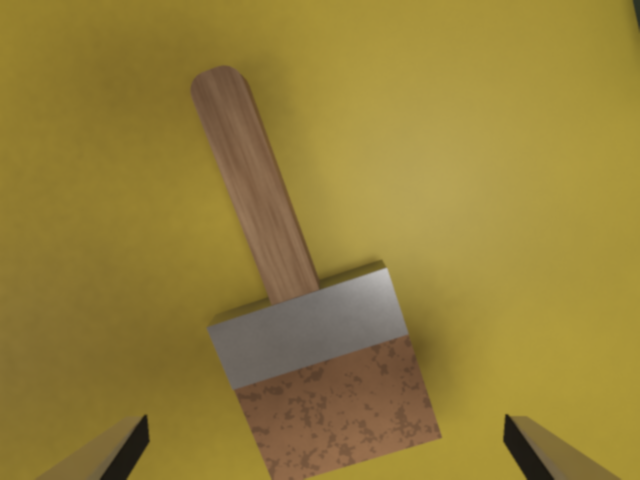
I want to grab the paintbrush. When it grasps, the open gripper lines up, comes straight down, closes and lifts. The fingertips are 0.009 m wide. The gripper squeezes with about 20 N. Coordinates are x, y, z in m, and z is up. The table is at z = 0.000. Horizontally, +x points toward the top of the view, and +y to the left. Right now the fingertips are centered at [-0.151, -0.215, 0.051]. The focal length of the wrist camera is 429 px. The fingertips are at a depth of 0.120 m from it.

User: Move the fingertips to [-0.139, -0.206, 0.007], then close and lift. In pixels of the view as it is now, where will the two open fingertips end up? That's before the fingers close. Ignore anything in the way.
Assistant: [170, 327] and [434, 326]

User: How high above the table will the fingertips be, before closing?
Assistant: 0.007 m

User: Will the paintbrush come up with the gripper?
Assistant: Yes
